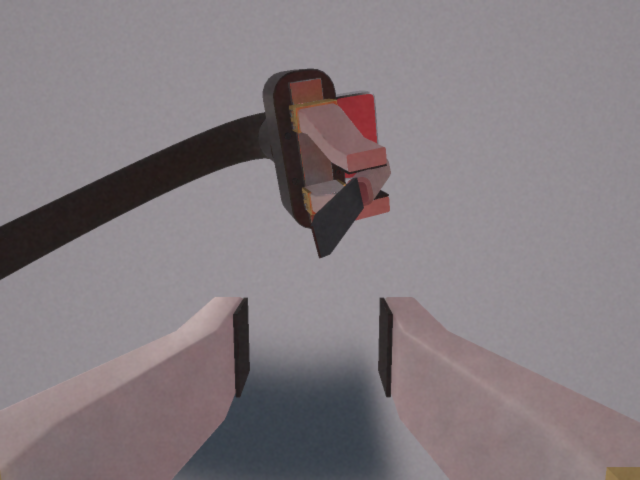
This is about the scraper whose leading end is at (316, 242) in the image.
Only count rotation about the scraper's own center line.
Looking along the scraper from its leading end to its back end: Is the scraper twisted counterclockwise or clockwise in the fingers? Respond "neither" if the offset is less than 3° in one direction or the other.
Counterclockwise

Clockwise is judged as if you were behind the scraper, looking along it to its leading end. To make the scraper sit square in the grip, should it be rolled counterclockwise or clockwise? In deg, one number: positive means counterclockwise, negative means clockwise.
8.3

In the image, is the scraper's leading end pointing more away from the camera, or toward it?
Toward
